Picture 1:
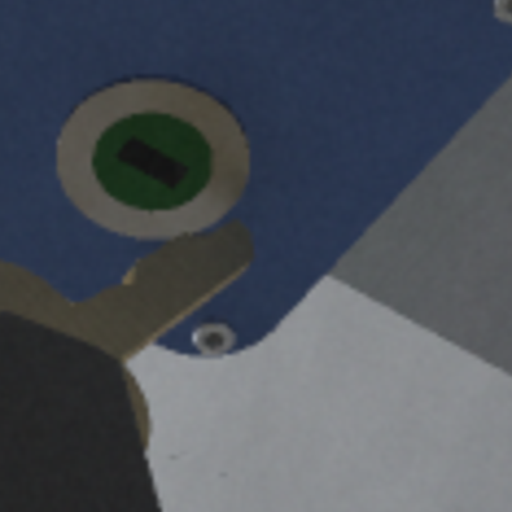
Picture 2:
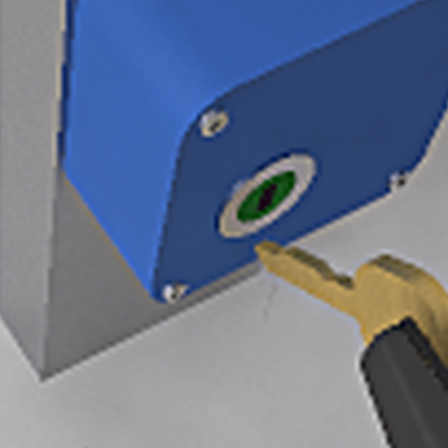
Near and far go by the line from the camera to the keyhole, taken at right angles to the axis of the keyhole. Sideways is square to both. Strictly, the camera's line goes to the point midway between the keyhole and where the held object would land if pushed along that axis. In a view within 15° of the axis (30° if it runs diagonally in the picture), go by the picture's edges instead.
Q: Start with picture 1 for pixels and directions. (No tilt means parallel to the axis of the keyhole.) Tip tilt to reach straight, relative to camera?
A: 19° toward the camera.
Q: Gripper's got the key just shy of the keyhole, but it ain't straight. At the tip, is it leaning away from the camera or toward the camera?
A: Away
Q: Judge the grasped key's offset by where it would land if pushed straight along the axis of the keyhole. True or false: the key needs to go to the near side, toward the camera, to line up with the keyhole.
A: True
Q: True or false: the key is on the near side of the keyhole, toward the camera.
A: False
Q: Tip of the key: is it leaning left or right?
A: Right.
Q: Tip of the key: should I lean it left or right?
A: Left.
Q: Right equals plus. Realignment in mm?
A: -9 mm
